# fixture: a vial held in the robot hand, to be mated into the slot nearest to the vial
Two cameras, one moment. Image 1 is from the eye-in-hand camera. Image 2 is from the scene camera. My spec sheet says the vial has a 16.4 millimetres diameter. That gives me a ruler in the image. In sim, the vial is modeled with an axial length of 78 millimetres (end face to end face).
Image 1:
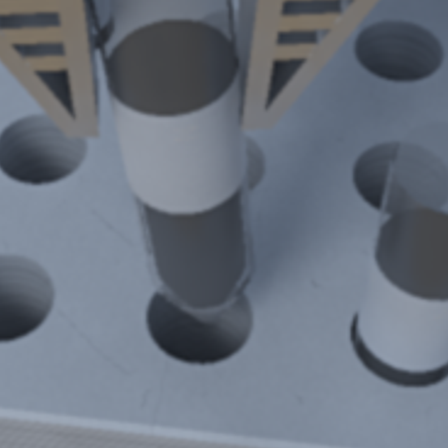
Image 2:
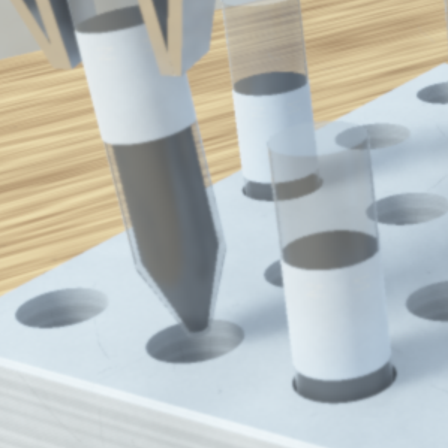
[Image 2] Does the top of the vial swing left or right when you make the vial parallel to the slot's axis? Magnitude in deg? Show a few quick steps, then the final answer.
Tip at [199, 332]
50 mm back along its center line: [135, 67]
If it were straight, that would be at [162, 65]
The difference has a component of 27.6 px left
At about 5.97 px/mm, that's 27.6 / 5.97 = 4.6 mm
Its top leans asin(4.6 / 50) = 5° that way, so its tip points right
Answer: Right, 5°

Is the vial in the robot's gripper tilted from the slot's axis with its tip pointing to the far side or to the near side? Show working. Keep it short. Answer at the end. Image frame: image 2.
Tip at [199, 332]
50 mm back along its center line: [135, 67]
If it were straight, that would be at [162, 65]
The difference has a component of 3.0 px to the far side
At about 1.67 px/mm, that's 3.0 / 1.67 = 1.8 mm
Its top leans asin(1.8 / 50) = 2° that way, so its tip points to the near side
Answer: Near side

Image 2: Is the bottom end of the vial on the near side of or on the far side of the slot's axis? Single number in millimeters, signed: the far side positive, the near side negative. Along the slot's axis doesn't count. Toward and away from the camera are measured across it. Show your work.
Image 2: tip at [199, 332], slot at [195, 340]
Image 1: tip at [208, 312], slot at [199, 317]
Let g be the gap along the axis, d the offset away from image 2's camera, and s the offset to the right in image 2
s ≈ 0.9 mm
In image 2 it looks 1.4 mm out along the axis: 0.9 g + 0.43 d = 1.4
In image 1 it looks 1.5 mm across the axis (right is positive): -0.64 d + 0.77 s = 1.5
Solving: g = 2.2 mm, d = -1.3 mm
Answer: -1.3
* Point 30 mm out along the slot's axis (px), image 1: [201, 205]
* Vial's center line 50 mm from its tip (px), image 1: [178, 112]
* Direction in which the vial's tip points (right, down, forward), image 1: [0.14, 0.64, 0.76]
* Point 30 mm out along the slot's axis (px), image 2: [173, 185]
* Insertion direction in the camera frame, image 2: [0.09, 0.95, 0.31]
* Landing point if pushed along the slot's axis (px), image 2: [200, 342]
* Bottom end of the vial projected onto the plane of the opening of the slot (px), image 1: [208, 319]
